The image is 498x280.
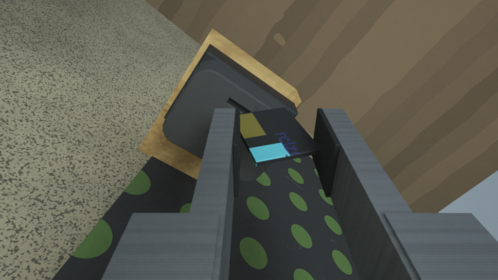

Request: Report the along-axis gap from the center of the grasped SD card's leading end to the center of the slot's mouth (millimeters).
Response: 4.9 mm
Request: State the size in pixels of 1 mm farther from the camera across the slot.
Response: 2.0
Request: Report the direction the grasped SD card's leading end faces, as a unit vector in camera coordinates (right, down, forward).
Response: [-0.30, -0.55, 0.78]
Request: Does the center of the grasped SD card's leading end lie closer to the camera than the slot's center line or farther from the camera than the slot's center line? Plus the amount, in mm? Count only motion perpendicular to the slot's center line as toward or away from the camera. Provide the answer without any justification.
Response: closer, 3.4 mm
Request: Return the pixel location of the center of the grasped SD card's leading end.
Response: (258, 112)
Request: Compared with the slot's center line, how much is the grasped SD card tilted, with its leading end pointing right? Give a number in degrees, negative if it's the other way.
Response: -17
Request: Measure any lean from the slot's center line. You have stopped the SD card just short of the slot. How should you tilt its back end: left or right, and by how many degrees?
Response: Left, 17°
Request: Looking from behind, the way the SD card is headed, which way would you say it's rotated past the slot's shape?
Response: Counterclockwise.
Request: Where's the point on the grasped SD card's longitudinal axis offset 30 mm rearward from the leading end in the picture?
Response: (287, 154)
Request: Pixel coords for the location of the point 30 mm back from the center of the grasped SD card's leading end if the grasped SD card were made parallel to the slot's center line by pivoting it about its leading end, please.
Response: (262, 150)
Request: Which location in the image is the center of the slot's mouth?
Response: (250, 115)
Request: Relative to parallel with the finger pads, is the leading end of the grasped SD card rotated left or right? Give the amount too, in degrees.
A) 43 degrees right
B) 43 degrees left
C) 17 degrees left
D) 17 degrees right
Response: C
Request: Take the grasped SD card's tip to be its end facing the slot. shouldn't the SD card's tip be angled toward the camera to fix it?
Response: no
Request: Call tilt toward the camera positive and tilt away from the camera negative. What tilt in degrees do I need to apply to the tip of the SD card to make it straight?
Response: -6°
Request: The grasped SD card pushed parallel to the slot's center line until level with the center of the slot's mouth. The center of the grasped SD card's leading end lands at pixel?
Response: (258, 108)
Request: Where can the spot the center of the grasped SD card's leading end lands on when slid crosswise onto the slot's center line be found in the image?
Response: (251, 120)
